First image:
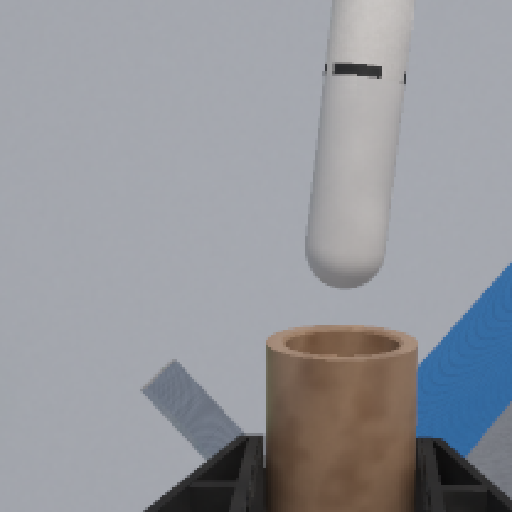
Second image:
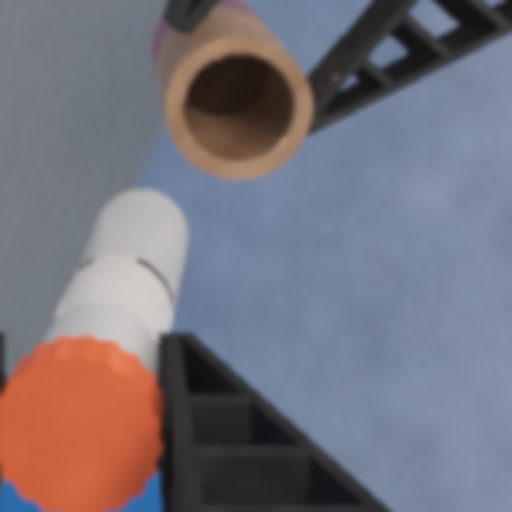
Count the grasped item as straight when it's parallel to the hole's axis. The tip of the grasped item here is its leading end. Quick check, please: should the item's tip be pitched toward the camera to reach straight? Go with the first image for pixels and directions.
No

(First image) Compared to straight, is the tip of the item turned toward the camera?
Yes

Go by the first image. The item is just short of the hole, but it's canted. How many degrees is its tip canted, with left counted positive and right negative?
+6°

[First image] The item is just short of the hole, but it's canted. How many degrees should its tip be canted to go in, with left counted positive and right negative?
-6°

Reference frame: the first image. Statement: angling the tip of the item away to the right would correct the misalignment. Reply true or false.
true

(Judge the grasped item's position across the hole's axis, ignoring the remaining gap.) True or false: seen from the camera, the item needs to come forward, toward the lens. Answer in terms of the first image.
True

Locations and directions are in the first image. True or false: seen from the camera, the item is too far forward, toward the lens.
False

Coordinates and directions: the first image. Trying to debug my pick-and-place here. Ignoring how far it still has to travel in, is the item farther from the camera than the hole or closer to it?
Farther
